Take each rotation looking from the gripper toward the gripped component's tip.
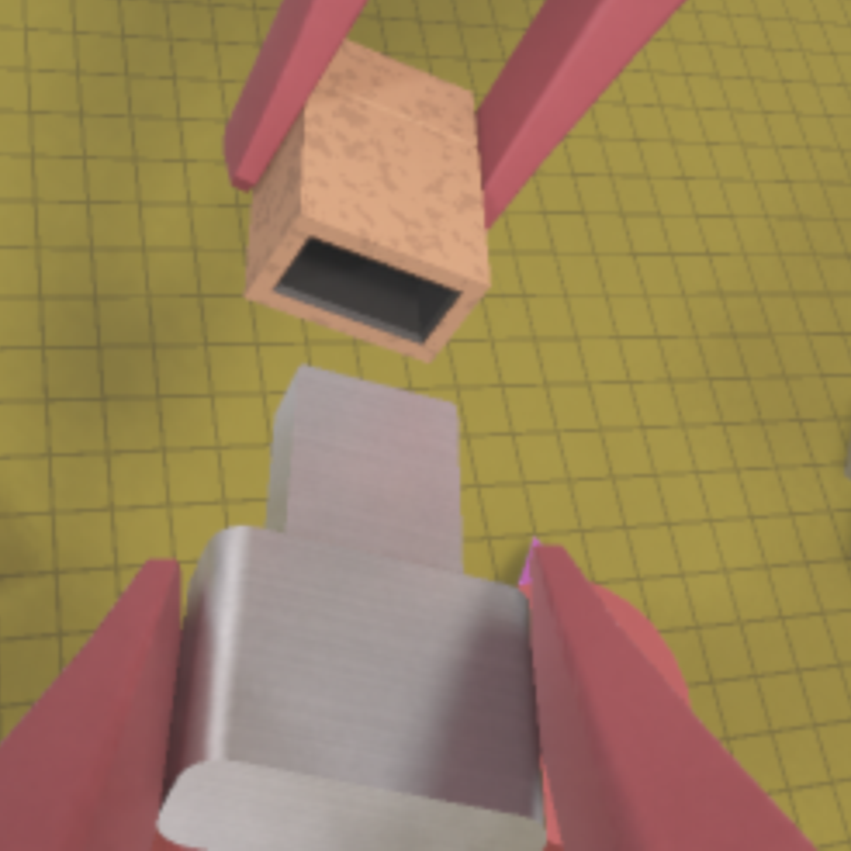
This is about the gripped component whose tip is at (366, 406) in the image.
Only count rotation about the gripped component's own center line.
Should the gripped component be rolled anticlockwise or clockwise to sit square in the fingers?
anticlockwise

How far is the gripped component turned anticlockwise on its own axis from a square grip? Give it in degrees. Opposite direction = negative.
-21
